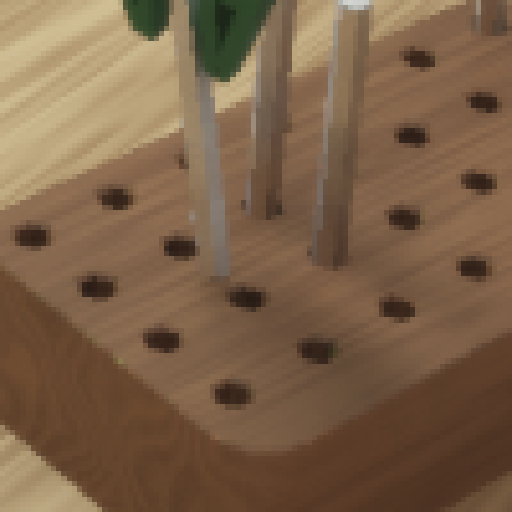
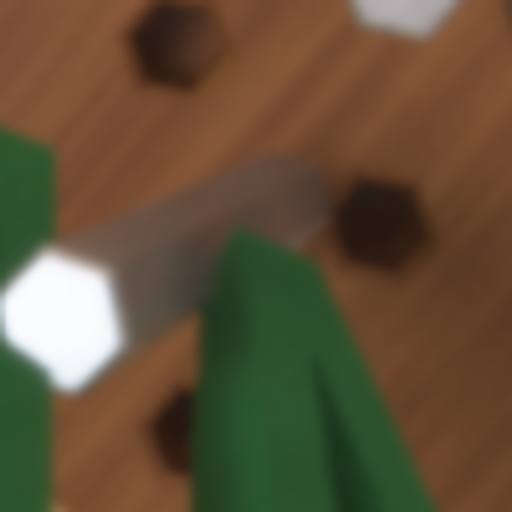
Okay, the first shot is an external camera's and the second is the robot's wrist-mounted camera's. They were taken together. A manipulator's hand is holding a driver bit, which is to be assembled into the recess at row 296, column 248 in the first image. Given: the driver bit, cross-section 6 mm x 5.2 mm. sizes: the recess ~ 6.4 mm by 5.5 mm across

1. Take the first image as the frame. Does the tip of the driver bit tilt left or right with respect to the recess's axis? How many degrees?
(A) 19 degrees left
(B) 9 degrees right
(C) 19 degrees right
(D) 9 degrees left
B

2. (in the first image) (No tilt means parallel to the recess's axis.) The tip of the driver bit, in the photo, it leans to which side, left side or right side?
right

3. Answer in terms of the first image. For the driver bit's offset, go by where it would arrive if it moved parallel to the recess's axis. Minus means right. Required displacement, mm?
-5.7 mm

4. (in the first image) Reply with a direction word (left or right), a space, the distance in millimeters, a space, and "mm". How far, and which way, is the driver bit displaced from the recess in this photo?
left 5.7 mm

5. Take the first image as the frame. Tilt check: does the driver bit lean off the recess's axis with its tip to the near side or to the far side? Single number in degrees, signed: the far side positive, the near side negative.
-10

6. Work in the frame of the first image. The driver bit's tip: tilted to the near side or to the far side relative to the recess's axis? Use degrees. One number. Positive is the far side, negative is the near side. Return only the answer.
-10

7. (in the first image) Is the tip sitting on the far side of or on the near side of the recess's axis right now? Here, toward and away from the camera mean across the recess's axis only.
far side

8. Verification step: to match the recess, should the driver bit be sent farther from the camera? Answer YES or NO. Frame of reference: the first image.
NO

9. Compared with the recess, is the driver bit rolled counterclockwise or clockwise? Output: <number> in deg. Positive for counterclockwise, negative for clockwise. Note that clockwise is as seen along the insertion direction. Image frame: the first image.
-5

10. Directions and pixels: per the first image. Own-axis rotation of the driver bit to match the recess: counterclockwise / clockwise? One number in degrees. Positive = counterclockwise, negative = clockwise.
5

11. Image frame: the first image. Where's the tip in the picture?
(215, 274)

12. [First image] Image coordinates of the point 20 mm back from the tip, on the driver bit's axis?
(203, 164)

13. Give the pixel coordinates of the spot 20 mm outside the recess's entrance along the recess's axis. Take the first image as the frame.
(256, 198)

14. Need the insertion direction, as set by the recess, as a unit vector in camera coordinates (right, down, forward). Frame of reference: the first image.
[-0.08, 0.76, 0.64]

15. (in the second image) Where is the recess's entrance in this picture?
(380, 228)

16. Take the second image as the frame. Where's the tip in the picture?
(287, 198)

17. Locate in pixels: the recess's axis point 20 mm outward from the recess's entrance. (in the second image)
(397, 326)

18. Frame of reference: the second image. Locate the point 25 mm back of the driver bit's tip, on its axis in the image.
(211, 239)

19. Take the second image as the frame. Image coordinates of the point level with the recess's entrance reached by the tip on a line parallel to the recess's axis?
(286, 190)

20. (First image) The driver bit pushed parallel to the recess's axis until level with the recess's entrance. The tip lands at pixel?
(214, 283)

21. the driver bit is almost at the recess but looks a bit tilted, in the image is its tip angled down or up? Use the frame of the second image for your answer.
its tip is angled down.

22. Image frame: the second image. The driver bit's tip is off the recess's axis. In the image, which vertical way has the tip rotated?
Down
